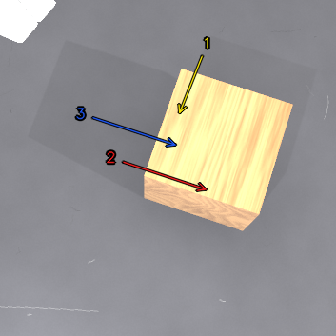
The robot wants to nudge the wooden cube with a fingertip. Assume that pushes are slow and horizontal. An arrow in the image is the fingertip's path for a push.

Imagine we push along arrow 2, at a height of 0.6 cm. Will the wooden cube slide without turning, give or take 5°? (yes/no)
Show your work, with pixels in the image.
The push goes from [123, 162] to [205, 189].
In the image, it goes mostly right.
The center of mass is at [213, 154]. Projected to the push's height, it's at [209, 164].
The push's line passes below the center of mass.
Pushing right, below the center of mass, turns it counterclockwise.
Answer: no
